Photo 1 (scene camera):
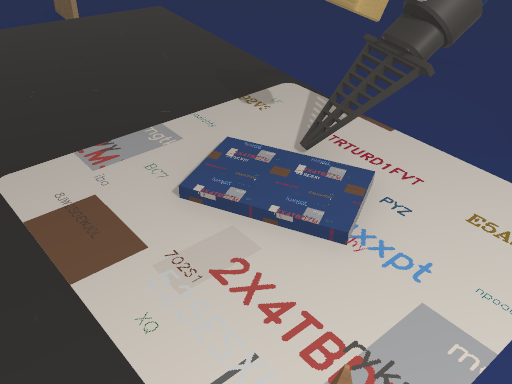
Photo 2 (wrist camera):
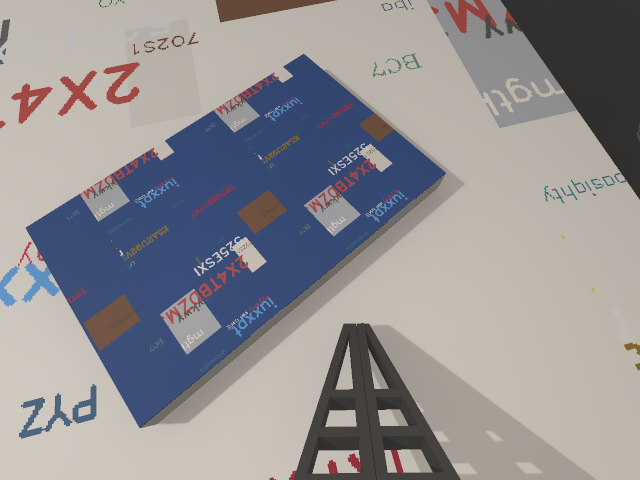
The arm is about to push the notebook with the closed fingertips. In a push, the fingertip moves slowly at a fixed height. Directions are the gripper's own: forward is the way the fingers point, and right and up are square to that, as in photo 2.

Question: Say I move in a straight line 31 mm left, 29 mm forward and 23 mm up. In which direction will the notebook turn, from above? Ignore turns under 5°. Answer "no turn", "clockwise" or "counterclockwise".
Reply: no turn

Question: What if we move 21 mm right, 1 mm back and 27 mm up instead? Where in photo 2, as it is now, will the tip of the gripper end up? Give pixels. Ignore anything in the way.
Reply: (424, 263)
